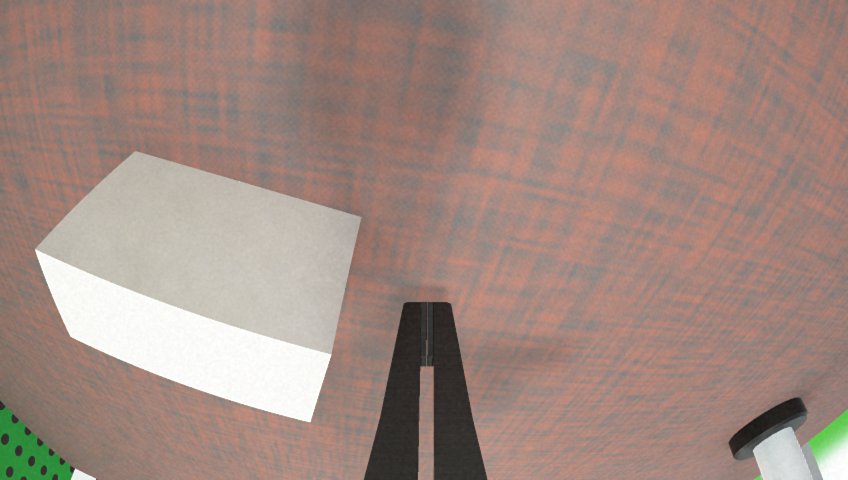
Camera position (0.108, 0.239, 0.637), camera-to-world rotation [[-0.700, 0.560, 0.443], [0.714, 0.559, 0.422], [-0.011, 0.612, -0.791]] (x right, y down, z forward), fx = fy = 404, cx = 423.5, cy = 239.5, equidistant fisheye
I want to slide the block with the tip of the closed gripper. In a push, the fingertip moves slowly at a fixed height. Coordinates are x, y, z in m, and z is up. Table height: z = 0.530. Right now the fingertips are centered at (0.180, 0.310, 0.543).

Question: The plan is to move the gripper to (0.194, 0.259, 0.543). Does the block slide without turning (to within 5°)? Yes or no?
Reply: No

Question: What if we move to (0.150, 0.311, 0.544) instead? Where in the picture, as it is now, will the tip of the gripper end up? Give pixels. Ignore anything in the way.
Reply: (500, 260)
